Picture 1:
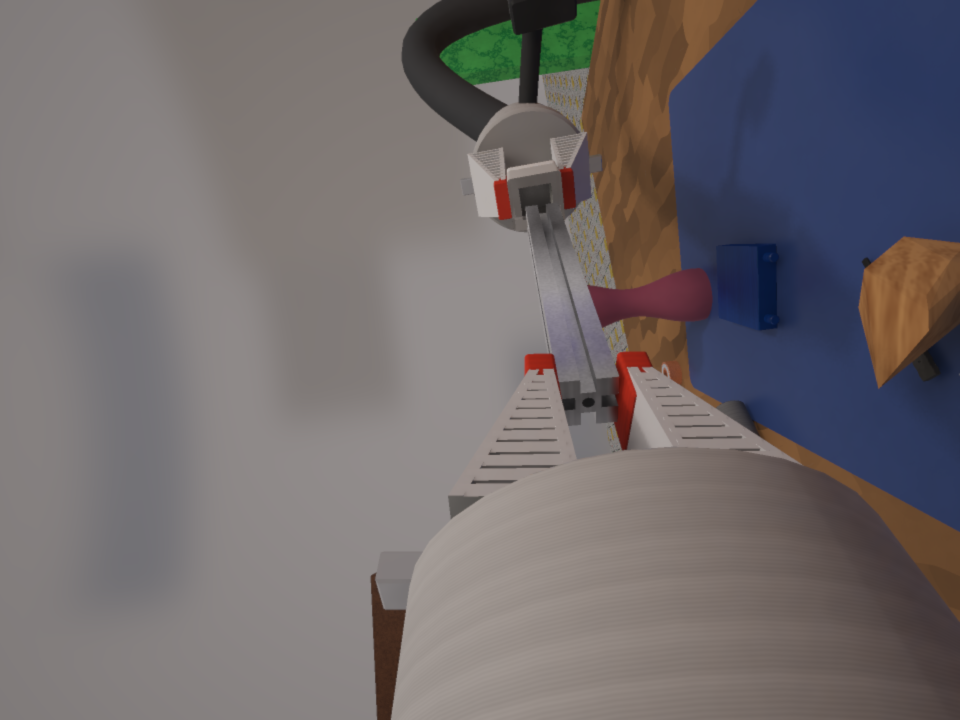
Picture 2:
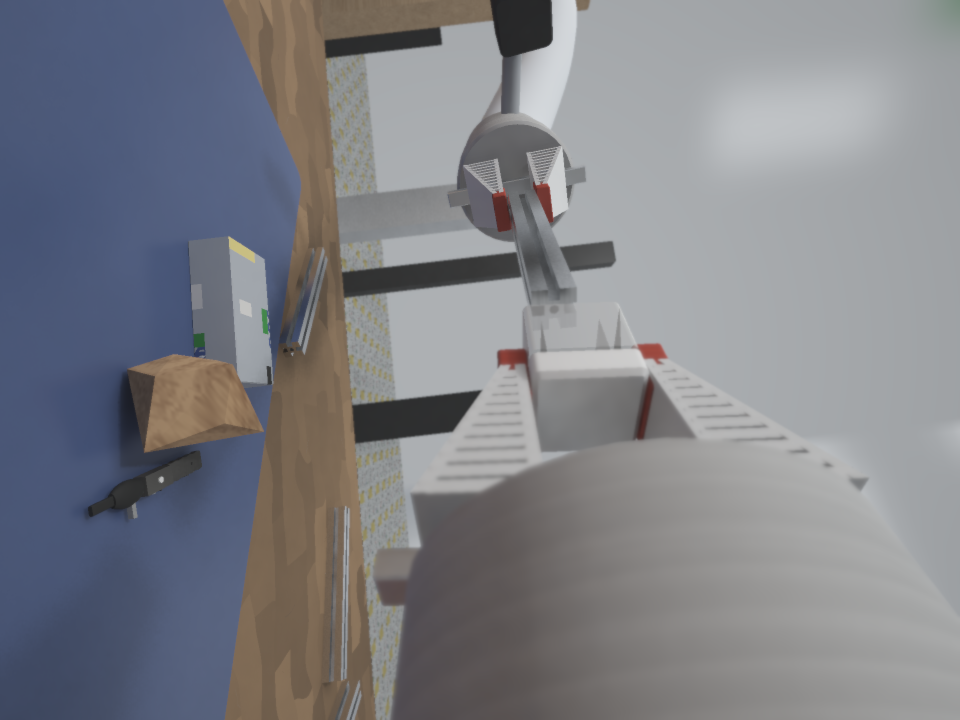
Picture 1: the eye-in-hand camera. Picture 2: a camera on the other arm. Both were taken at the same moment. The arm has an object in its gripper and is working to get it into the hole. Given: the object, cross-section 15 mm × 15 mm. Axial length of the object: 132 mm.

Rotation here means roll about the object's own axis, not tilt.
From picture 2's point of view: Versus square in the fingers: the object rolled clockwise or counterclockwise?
clockwise

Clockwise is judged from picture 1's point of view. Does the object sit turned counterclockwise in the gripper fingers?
yes

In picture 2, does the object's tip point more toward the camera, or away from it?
toward

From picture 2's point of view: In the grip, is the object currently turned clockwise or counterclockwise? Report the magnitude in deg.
5.2° clockwise

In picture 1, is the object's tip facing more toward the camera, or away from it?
away
